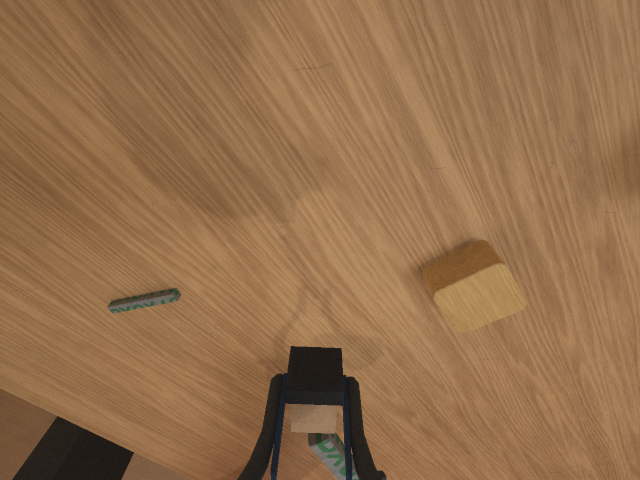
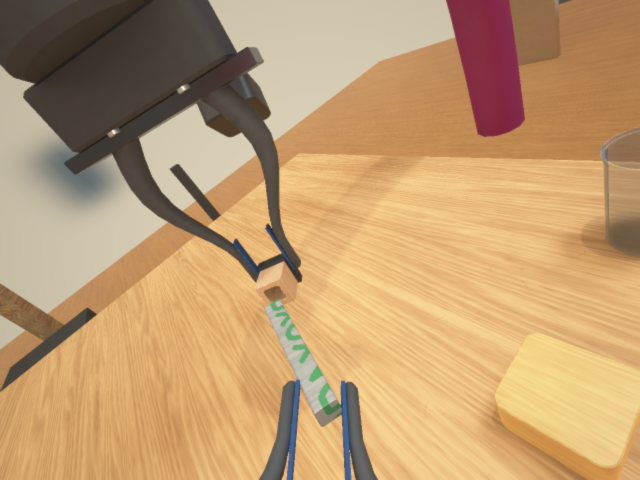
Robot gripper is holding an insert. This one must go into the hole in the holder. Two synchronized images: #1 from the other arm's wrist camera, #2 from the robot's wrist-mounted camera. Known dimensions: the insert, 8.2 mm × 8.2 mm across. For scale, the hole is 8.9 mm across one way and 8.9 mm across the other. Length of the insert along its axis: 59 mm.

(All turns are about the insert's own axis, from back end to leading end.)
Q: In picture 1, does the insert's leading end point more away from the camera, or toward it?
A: toward
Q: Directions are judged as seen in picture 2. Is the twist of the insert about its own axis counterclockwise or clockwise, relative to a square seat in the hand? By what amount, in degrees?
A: counterclockwise, 22 degrees
